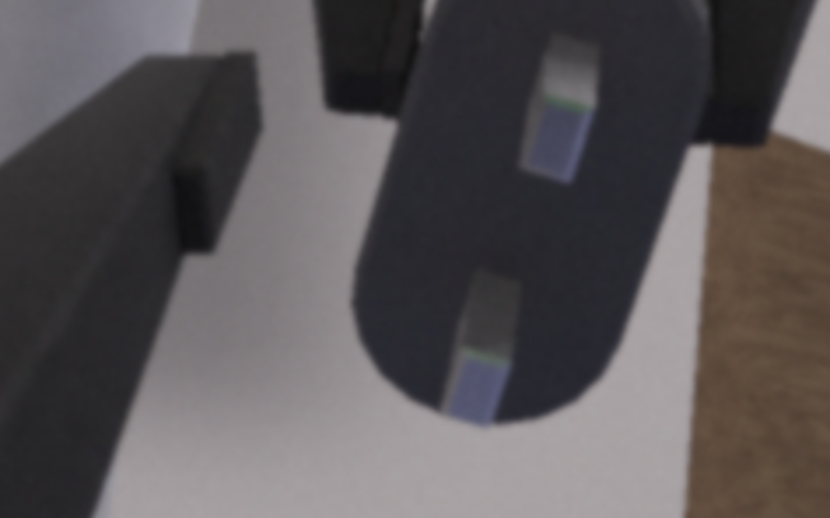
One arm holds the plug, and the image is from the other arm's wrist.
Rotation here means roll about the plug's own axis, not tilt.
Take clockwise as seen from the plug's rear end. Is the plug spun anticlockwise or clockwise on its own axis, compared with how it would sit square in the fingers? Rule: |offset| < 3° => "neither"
anticlockwise
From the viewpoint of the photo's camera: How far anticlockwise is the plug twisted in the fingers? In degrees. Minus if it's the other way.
-13
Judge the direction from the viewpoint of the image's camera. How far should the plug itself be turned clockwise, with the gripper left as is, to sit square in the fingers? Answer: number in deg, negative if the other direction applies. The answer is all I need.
-13
